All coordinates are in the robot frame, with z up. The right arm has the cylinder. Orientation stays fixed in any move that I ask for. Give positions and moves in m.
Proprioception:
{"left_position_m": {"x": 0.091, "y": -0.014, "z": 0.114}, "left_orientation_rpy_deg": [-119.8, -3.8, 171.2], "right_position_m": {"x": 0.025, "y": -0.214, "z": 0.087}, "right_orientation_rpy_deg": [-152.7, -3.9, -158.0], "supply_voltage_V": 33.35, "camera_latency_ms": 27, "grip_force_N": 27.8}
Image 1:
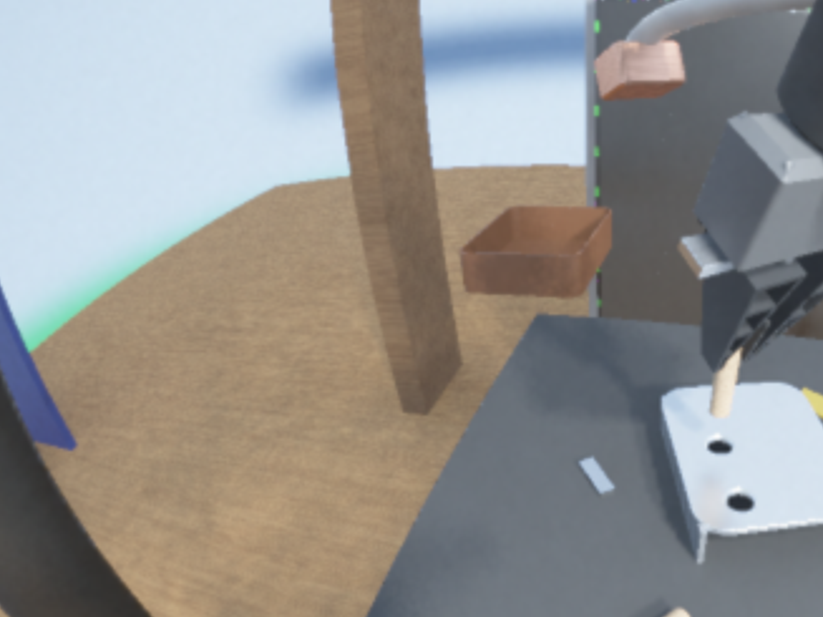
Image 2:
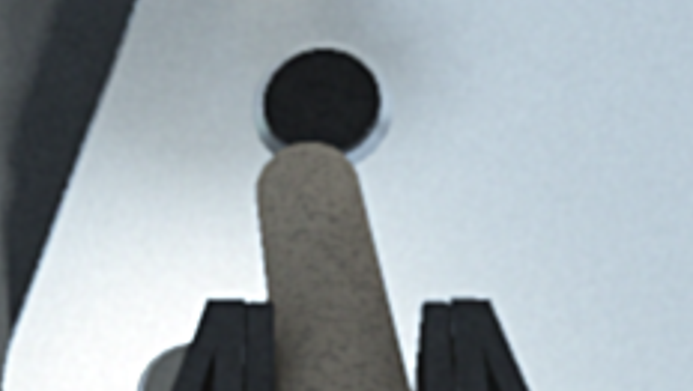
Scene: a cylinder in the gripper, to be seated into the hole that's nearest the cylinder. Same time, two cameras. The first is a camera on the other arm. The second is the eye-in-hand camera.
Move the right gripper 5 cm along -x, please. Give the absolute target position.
{"x": -0.025, "y": -0.214, "z": 0.087}

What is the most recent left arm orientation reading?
[-119.8, -3.8, 171.2]
